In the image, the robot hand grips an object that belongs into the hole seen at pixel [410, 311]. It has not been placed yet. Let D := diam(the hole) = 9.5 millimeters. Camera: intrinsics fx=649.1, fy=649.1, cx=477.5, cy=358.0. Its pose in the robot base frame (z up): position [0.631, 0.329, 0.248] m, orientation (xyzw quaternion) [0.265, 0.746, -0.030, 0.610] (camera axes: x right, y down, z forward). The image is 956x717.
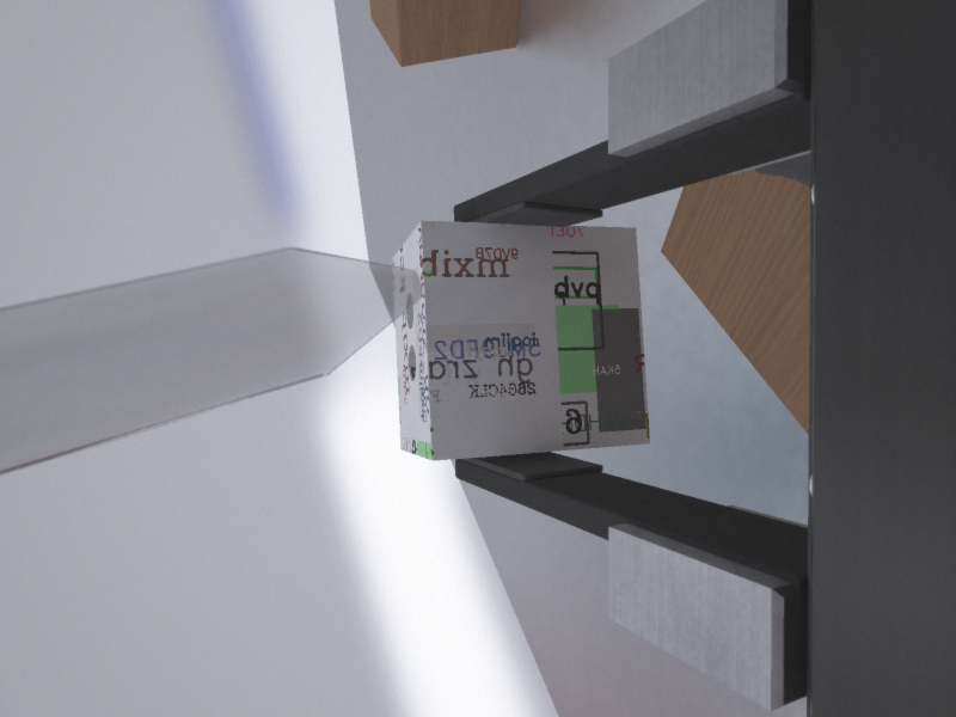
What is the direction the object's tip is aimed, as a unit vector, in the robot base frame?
[0.16, -0.09, -0.98]

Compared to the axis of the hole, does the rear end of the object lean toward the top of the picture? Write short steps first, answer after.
Tip at (415, 284)
20 mm back along its center line: (111, 362)
If it were straight, that would be at (104, 283)
The difference has a component of 78.3 px toward the bottom of the picture
At about 16.36 px/mm, that's 78.3 / 16.36 = 4.8 mm
Its rear end leans asin(4.8 / 20) = 14° that way, so its tip points toward the top of the picture
Answer: No

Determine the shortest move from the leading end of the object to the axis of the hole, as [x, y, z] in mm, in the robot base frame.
[102.8, -59.6, 2.2]

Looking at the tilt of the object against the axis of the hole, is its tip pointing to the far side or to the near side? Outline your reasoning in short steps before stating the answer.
If it were straight, the object would be seen about 78° from end-on
It's seen about 68° from end-on
Its rear end leans 78 - 68 = 10° to the near side, so its tip points to the far side
Answer: Far side

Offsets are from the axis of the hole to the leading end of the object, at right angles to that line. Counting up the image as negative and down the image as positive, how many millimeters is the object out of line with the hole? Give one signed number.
-3.0 mm

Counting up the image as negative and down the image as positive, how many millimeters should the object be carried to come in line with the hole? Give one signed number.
+3.0 mm

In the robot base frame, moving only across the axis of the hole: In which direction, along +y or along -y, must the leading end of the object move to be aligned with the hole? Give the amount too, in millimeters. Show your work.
Move toward the bottom of the picture ≈ 3.0 mm, along [0.50, 0.83, 0.25]
Move to the far side ≈ 118.8 mm, along [0.85, -0.52, 0.01]
y: 3.0 × 0.83 + 118.8 × -0.52 = -59.3 mm
Answer: -y, 59.3 mm

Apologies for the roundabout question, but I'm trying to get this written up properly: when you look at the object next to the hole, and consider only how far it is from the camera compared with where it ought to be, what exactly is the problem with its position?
It's too close to the camera

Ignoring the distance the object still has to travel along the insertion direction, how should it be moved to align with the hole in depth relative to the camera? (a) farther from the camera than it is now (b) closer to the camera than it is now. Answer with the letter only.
a

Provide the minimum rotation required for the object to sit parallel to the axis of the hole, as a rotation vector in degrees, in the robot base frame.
[17, 1, 3]

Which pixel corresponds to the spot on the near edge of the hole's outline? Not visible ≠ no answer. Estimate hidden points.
(413, 311)

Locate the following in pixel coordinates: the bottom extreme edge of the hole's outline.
(410, 329)

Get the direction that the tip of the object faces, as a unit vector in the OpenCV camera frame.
[0.86, -0.28, 0.42]

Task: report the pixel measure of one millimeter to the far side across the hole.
0.8

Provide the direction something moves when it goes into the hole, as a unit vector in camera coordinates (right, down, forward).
[0.95, -0.03, 0.30]

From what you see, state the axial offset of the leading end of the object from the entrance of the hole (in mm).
23.4 mm

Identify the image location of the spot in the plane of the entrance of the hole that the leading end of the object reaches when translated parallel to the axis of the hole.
(692, 285)

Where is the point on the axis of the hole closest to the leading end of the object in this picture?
(316, 311)
